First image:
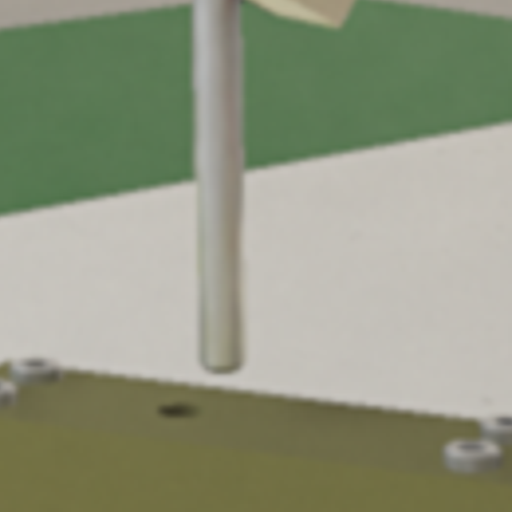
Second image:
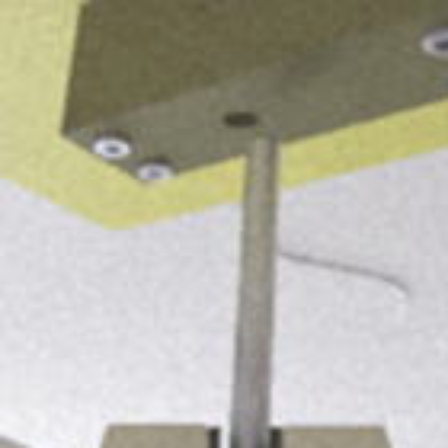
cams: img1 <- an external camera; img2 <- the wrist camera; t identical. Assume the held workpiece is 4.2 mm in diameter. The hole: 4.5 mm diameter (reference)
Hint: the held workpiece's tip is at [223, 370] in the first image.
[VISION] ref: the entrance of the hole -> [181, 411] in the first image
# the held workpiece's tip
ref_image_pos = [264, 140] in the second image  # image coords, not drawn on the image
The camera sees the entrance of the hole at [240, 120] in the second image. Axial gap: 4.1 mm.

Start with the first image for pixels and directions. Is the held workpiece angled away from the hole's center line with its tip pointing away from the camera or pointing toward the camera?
Toward

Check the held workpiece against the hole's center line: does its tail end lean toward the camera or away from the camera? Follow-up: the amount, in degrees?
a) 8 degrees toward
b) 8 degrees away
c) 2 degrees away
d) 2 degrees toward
c

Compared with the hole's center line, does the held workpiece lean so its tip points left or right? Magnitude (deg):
Right, 1 degree

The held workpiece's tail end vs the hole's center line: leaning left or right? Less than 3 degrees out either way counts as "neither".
neither

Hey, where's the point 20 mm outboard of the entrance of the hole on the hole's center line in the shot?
[182, 191]

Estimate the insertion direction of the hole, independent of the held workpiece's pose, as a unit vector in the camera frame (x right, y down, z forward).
[0.00, 0.97, 0.24]

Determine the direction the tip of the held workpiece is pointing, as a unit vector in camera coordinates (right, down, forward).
[0.03, 0.98, 0.20]

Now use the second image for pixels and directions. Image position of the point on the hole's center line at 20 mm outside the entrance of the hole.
[238, 280]

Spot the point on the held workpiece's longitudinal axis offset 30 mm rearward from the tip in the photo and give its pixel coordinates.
[250, 414]

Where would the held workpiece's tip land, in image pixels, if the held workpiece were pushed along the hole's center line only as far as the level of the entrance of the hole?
[264, 110]

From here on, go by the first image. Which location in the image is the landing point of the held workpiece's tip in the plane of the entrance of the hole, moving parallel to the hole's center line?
[223, 414]
